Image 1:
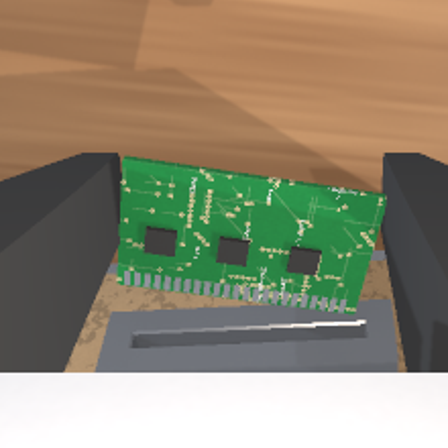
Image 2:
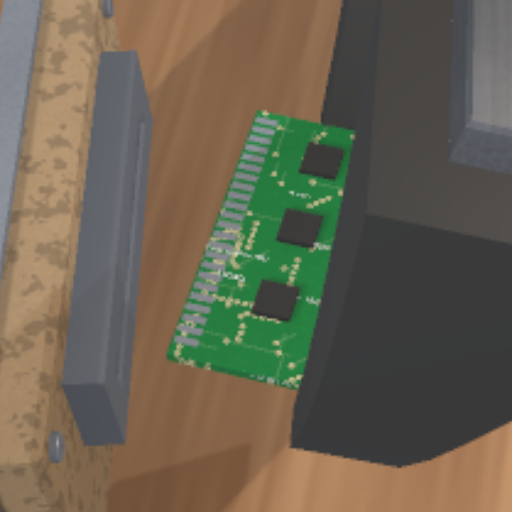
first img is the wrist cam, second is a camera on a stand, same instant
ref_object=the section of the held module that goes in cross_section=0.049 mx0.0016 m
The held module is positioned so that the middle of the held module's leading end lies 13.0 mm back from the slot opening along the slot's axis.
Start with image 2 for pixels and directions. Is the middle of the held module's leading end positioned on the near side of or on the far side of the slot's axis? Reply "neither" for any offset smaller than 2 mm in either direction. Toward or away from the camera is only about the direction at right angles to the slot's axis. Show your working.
Image 2: leading end at (214, 228), slot at (131, 237)
Image 1: leading end at (237, 297), slot at (247, 334)
Let g be the gap along the axis, d the offset away from image 2's camera, and s the offset downward in image 2
s ≈ -0.9 mm
In image 2 it looks 12.7 mm out along the axis: 0.98 g + 0.18 d = 12.7
In image 1 it looks 7.7 mm out along the axis: 0.64 g + 0.69 d + 0.34 s = 7.7
Solving: g = 13.1 mm, d = -0.5 mm
=> neither
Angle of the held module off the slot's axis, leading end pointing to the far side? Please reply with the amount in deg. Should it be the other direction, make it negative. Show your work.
If it were straight, the held module would be seen about 83° from end-on
It's seen about 79° from end-on
Its back end leans 83 - 79 = 4° to the near side, so its leading end points to the far side
=> 4
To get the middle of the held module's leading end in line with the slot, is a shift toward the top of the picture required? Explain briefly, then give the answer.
Leading end at (214, 228), slot at (131, 237)
Gap along the axis ≈ 13.0 mm
Pushed straight in, it lands at (130, 231)
Its miss has a component of 5.7 px toward the top of the picture
Scale that way ≈ 6.47 px/mm
Offset = 5.7 / 6.47 = 0.9 mm
=> no
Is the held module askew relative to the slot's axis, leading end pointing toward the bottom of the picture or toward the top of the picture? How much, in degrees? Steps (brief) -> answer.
Leading end at (214, 228)
10 mm back along its center line: (276, 242)
If it were straight, that would be at (278, 225)
The difference has a component of 16.7 px toward the bottom of the picture
At about 6.52 px/mm, that's 16.7 / 6.52 = 2.6 mm
Its back end leans asin(2.6 / 10) = 15° that way, so its leading end points toward the top of the picture
=> 15° up
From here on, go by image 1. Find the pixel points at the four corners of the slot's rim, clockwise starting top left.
(133, 333), (364, 322), (365, 336), (130, 346)
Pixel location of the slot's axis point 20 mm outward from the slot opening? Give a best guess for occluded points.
(235, 270)
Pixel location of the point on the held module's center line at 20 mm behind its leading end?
(250, 220)
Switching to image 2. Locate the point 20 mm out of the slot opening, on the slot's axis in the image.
(259, 231)
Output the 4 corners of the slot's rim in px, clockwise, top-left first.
(140, 107), (144, 122), (120, 383), (116, 369)
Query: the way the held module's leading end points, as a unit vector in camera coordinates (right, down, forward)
[-0.97, -0.22, 0.11]
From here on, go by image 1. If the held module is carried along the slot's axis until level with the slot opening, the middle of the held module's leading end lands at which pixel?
(245, 338)
